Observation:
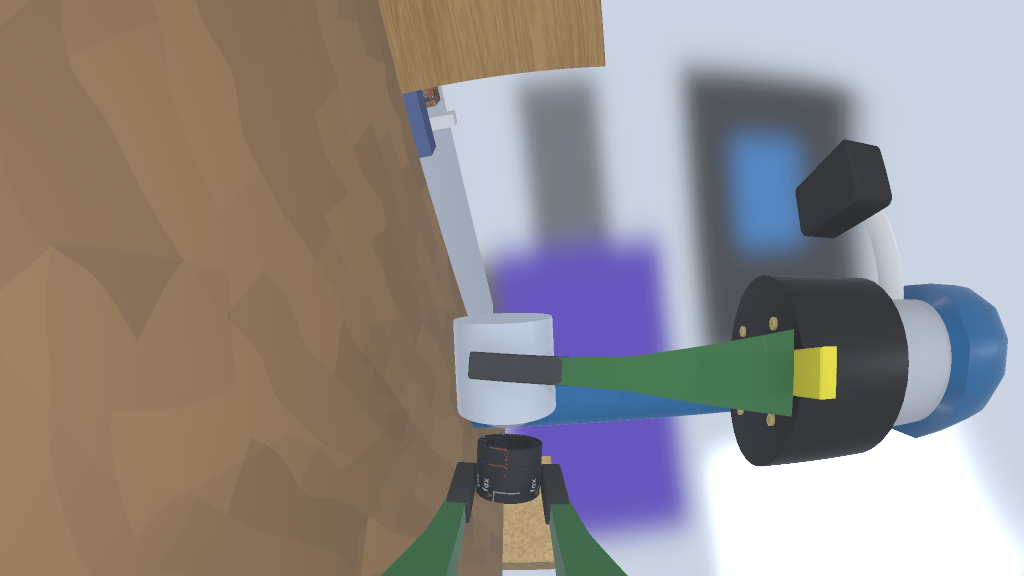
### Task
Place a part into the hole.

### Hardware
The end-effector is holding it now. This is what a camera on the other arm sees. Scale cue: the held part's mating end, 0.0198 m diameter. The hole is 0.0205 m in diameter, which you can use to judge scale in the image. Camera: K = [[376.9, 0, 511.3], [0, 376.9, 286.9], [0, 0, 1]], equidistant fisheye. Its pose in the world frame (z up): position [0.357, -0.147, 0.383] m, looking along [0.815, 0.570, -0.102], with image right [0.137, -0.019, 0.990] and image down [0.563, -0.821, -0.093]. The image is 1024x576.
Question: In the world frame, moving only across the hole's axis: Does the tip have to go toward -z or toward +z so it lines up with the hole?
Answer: +z
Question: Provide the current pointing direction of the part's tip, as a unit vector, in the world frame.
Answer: [0.59, -0.81, -0.05]
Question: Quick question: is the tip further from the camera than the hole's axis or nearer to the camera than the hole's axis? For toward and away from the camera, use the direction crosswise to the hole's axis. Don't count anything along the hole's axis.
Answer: further
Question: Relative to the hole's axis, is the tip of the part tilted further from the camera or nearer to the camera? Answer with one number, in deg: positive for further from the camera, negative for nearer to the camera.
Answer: 10
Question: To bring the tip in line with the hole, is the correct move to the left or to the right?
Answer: right
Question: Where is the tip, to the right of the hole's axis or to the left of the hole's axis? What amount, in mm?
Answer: left, 1.5 mm
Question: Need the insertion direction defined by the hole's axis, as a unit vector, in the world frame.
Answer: [0.43, -0.90, -0.12]
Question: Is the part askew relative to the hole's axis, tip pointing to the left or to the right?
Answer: right
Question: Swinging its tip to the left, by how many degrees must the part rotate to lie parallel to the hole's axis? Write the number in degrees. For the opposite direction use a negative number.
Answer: 5
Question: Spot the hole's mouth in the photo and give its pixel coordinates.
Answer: (510, 440)
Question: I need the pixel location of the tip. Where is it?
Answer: (507, 419)
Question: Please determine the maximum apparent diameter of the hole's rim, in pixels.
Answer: 48 px
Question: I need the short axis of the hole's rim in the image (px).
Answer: 12 px
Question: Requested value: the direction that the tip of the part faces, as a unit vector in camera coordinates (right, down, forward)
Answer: [0.04, 1.00, 0.03]
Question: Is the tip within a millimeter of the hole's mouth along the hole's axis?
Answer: no
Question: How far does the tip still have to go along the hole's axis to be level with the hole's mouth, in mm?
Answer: 8.8 mm
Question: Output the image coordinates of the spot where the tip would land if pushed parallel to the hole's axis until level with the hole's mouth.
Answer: (506, 439)
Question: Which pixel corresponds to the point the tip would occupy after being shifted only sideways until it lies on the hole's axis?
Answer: (510, 421)
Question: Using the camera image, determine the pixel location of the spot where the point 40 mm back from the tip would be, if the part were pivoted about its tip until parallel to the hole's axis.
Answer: (511, 327)
